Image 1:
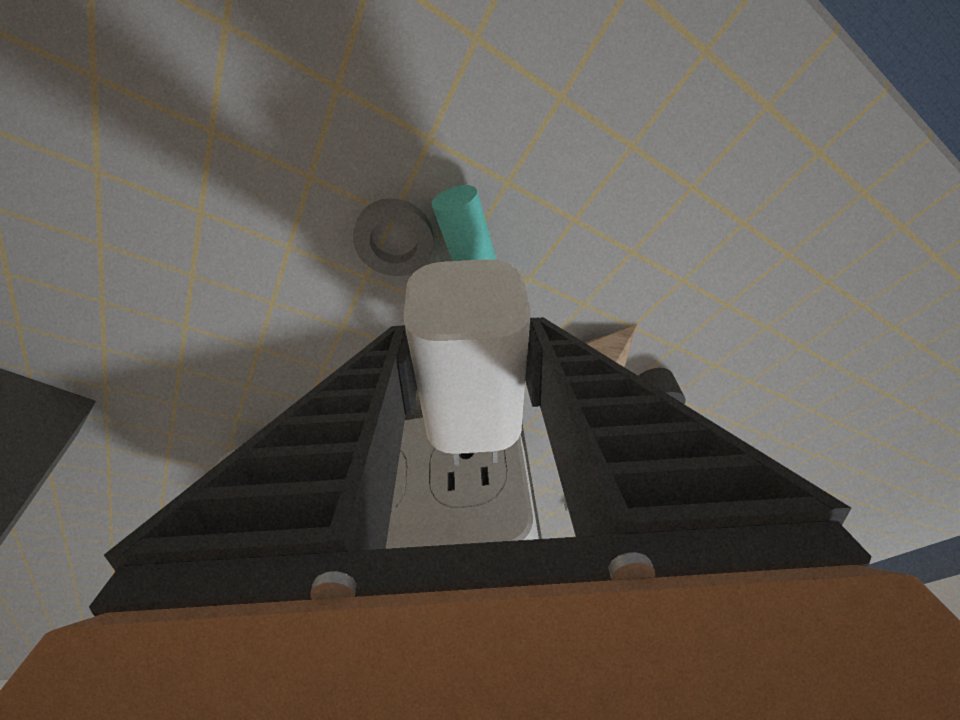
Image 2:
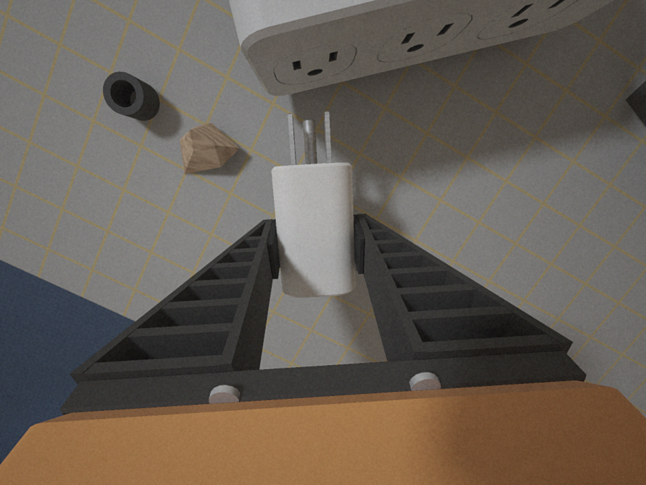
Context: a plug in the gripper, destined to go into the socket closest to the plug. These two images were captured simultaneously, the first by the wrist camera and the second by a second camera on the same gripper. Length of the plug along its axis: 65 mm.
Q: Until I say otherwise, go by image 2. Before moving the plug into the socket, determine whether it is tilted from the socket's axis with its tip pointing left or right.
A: right
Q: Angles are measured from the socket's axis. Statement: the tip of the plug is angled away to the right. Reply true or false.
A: true
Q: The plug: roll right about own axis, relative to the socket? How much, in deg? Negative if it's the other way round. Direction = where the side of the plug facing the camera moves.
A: 1
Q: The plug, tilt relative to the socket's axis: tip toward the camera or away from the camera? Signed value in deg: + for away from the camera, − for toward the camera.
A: 1
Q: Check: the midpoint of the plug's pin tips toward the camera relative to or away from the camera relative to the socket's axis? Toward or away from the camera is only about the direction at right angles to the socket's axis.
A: toward
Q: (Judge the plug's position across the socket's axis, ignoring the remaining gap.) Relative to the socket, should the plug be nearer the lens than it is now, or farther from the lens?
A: Farther
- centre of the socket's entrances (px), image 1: (467, 466)
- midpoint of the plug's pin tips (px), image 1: (474, 443)
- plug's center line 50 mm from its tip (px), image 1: (468, 339)
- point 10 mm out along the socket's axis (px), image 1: (461, 452)
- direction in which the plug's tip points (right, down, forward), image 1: [0.04, 0.69, 0.72]
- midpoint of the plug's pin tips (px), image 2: (308, 116)
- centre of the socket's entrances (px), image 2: (315, 66)
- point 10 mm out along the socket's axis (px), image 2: (320, 96)
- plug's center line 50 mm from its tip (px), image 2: (316, 248)
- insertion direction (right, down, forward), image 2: [-0.22, -0.95, -0.21]
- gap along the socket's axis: 16 mm
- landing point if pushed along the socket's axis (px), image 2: (298, 69)
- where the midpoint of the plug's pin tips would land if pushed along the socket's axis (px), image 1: (483, 466)
